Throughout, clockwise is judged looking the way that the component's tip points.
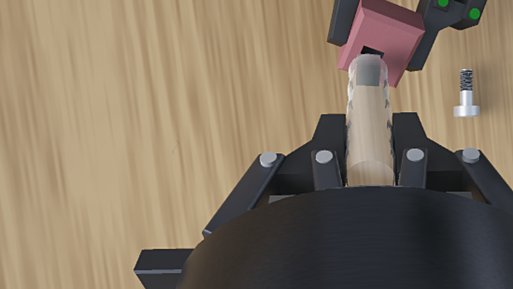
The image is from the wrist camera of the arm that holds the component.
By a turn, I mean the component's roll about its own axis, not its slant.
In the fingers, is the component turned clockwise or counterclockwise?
Clockwise
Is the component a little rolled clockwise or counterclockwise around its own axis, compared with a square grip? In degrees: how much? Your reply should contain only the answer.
Clockwise, 5°
